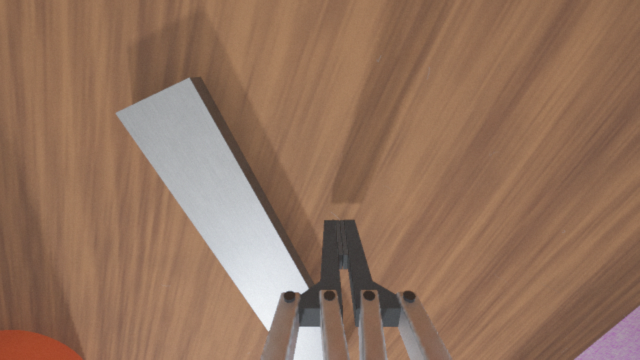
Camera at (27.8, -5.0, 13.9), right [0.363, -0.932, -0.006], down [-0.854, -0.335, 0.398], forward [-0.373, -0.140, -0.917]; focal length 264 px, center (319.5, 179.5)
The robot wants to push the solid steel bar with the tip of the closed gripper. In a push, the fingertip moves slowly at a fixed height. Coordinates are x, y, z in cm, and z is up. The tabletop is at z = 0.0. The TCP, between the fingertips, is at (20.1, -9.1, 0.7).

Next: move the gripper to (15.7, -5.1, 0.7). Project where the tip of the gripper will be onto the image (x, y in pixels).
(252, 261)

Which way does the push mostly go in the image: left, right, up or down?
left

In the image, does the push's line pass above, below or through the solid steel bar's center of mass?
Through it

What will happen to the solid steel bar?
It slides along with almost no turn.
